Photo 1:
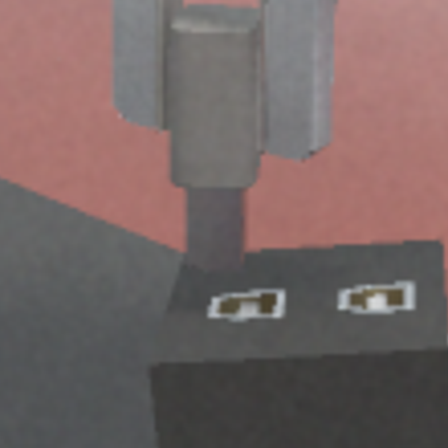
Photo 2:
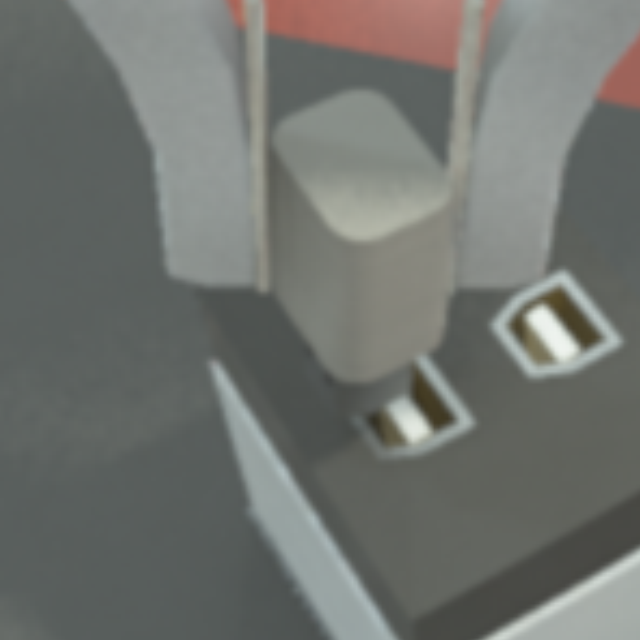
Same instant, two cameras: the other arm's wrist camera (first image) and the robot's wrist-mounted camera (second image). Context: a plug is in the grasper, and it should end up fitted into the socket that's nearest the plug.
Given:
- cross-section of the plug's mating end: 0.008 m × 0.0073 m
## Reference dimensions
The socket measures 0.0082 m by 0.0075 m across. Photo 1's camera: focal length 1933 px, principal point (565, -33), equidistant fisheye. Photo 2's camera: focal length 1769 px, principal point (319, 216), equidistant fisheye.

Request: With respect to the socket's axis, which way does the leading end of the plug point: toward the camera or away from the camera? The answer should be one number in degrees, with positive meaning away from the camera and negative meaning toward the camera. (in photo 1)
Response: 4
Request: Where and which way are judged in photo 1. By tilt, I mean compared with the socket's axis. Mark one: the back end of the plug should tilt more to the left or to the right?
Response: left
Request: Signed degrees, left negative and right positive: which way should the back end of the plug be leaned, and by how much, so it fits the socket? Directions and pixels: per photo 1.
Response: -5°
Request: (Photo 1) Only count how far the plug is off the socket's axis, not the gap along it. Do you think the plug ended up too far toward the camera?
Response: No
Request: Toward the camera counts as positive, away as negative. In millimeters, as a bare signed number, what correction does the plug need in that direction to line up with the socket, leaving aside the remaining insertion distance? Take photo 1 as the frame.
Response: 2.4
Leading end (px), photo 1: (215, 260)
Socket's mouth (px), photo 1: (247, 305)
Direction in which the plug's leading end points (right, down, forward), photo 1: [-0.05, 0.98, 0.22]
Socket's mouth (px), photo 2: (404, 408)
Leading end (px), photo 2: (354, 380)
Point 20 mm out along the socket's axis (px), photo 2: (388, 289)
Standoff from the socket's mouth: 5.7 mm
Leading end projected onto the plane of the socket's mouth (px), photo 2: (359, 411)
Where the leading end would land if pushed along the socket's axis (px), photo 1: (219, 301)
